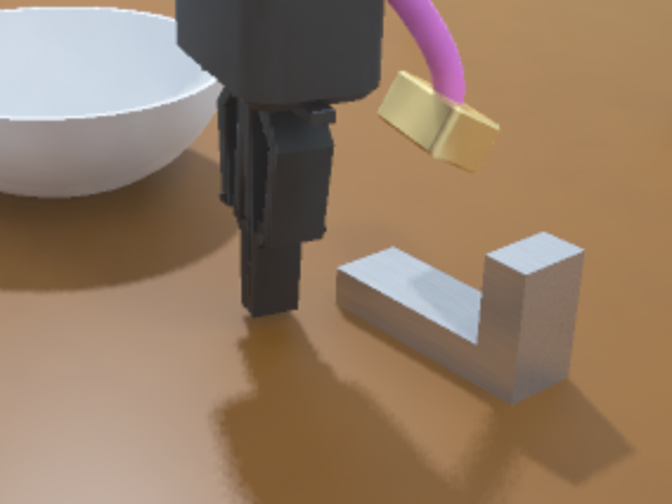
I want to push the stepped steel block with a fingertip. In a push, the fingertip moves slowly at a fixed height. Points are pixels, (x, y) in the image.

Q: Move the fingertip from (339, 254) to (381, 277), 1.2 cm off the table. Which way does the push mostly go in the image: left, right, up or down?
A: right

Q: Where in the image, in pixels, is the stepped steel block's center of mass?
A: (472, 314)

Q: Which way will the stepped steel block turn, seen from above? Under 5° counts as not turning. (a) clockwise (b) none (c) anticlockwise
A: b
